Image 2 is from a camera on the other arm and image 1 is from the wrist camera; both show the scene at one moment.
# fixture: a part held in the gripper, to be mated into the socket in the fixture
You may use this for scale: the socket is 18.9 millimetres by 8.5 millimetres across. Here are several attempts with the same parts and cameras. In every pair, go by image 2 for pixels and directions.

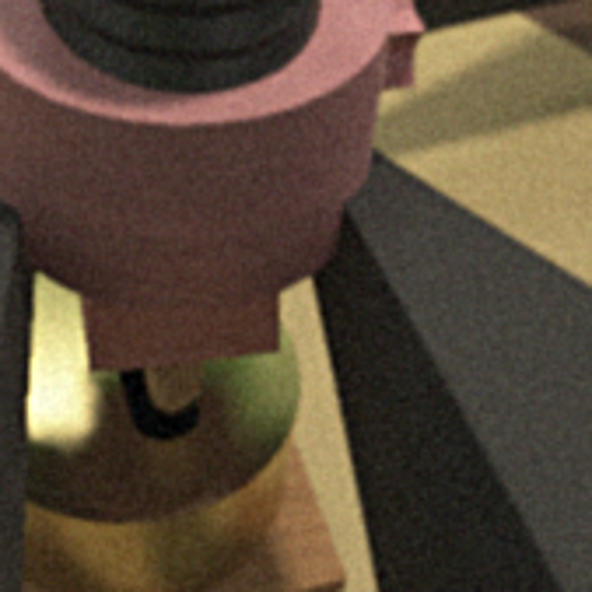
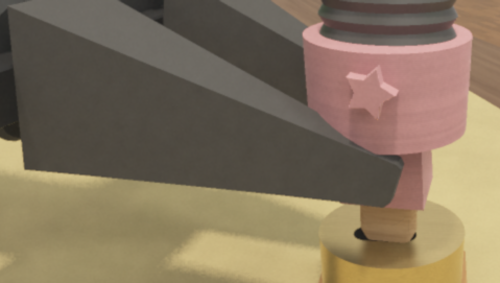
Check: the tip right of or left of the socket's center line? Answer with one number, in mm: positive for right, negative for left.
1.0
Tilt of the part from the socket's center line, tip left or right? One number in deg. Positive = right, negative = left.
0
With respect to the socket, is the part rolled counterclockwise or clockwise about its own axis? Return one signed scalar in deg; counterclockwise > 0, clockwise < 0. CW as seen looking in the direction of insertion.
-6
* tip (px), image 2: [388, 237]
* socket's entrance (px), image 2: [385, 234]

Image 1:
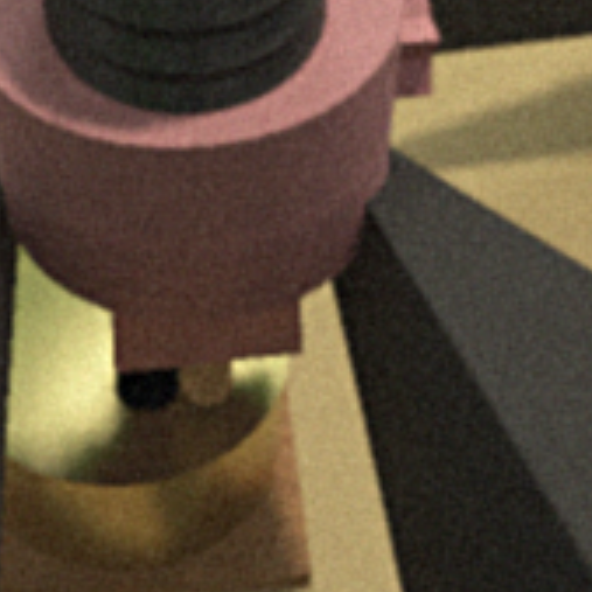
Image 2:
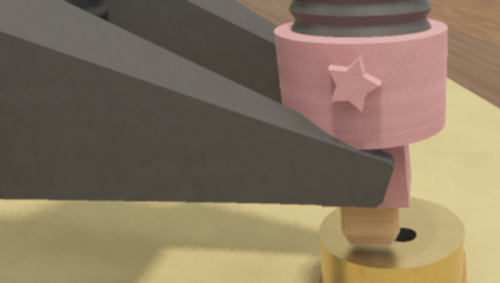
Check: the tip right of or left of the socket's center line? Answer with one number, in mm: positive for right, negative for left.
-4.1
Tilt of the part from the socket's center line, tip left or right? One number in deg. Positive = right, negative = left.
1
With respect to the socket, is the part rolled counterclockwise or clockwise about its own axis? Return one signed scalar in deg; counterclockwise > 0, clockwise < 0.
1
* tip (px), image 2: [371, 240]
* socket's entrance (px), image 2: [385, 234]

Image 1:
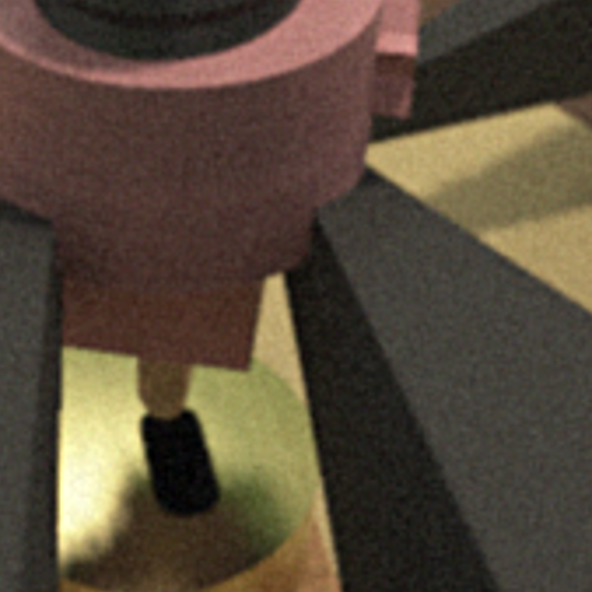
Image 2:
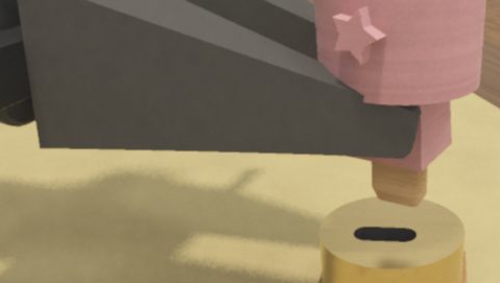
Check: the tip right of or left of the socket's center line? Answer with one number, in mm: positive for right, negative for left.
4.1
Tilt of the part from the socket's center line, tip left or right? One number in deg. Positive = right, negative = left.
0
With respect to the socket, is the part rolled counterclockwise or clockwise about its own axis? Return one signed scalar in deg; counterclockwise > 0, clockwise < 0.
-22
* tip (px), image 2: [398, 199]
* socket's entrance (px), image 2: [385, 234]
